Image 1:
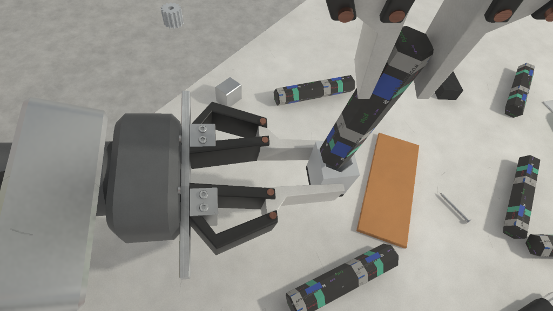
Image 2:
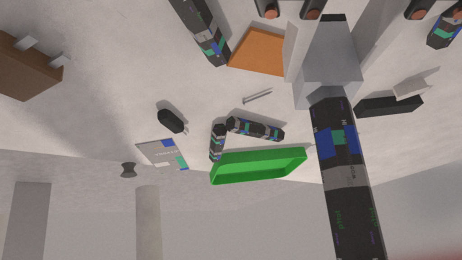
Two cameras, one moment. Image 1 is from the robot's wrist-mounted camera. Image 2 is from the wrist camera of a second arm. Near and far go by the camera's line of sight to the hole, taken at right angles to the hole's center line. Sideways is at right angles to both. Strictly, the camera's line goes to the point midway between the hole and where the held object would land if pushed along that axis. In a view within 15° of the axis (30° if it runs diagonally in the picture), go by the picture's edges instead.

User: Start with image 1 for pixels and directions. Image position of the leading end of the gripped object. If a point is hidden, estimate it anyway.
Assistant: [333, 155]

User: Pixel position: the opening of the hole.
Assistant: [337, 158]

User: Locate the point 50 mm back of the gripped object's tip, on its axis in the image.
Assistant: [366, 108]

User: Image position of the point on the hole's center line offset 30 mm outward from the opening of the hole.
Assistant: [349, 136]

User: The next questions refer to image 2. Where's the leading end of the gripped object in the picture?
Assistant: [329, 104]

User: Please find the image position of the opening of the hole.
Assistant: [326, 96]

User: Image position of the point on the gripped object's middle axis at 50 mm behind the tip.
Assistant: [352, 214]

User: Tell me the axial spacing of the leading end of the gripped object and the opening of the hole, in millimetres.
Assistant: 7.5 mm

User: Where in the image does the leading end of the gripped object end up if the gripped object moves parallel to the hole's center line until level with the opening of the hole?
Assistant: [326, 91]

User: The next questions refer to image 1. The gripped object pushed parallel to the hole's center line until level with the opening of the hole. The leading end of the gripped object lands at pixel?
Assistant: [330, 160]

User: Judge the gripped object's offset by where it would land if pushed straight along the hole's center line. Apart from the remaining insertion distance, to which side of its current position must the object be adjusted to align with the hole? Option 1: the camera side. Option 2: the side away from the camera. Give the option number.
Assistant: 2

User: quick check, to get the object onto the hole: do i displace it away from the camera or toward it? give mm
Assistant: away from the camera, 4.1 mm

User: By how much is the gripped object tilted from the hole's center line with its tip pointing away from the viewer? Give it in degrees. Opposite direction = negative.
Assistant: -8

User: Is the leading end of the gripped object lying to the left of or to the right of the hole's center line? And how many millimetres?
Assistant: left, 3.0 mm

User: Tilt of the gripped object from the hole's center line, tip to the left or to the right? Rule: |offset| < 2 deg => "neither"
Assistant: left

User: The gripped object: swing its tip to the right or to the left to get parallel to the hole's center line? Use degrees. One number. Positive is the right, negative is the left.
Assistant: 4

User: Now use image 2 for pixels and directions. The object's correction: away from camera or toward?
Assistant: Away from the camera.

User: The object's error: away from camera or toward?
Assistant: Toward the camera.
